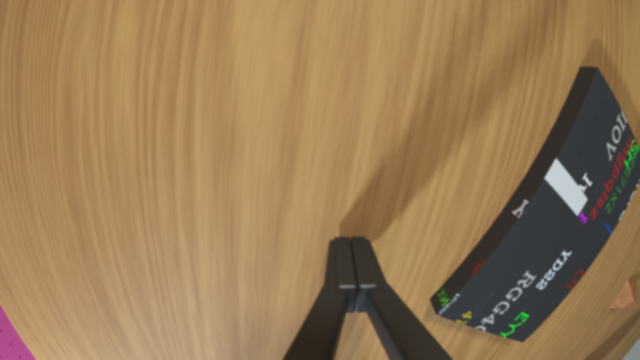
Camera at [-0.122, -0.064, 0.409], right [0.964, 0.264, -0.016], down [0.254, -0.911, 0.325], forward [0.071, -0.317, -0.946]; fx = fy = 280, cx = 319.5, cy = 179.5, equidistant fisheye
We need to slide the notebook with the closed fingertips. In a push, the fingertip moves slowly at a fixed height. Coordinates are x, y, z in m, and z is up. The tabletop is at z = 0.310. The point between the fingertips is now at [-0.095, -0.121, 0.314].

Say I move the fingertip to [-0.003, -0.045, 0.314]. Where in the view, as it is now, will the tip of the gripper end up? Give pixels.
[575, 140]

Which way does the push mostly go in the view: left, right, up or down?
right

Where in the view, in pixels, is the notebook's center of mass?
[564, 229]

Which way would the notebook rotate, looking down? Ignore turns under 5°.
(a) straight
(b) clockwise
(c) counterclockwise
b

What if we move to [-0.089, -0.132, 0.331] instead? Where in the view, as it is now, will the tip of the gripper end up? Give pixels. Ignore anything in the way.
[358, 298]

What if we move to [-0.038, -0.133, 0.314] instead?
[452, 290]

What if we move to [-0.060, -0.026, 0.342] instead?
[553, 43]

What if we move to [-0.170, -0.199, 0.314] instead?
[177, 321]
